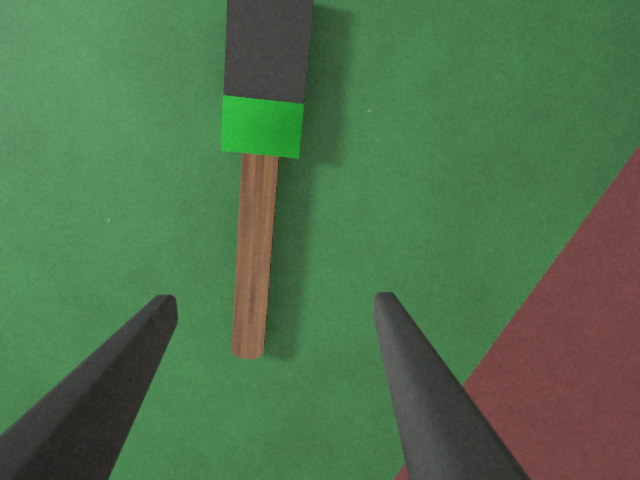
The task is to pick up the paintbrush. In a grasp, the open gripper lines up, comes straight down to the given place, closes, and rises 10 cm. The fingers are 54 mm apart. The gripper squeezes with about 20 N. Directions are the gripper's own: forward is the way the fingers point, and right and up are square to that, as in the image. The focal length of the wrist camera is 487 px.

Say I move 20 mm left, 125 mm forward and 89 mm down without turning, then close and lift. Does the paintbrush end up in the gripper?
Yes

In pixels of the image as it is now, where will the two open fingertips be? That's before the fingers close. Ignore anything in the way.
[213, 346] and [307, 345]
